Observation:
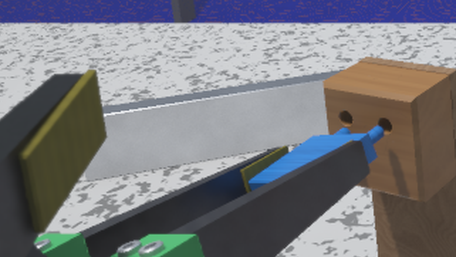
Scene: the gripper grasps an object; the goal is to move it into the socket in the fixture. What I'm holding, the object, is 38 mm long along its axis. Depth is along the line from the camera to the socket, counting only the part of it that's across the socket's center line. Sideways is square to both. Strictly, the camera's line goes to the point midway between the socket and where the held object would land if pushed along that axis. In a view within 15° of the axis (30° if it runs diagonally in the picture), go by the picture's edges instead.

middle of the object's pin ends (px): (363, 131)
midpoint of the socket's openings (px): (365, 122)
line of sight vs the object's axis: 53°
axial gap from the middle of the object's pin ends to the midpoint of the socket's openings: 1.3 mm
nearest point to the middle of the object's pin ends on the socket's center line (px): (362, 123)
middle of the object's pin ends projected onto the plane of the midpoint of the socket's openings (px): (366, 129)
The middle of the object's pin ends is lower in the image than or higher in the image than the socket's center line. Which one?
lower
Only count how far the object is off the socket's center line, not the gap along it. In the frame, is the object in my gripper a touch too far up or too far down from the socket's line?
down
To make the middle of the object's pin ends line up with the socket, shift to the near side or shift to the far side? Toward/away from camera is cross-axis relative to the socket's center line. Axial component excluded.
near side
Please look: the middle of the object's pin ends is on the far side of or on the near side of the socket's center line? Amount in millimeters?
far side, 1.5 mm
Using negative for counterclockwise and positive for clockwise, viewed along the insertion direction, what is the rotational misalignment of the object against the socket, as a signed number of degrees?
-15°
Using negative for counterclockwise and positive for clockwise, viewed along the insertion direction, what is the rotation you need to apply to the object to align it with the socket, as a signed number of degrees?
+15°
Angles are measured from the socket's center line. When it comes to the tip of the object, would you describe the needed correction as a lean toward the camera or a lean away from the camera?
Away
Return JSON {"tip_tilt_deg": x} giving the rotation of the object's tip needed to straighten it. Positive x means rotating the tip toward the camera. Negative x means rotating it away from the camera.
{"tip_tilt_deg": -8}
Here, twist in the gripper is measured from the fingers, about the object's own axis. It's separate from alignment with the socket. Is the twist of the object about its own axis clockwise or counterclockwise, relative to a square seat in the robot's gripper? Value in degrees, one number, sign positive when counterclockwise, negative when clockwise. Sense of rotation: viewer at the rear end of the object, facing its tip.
0
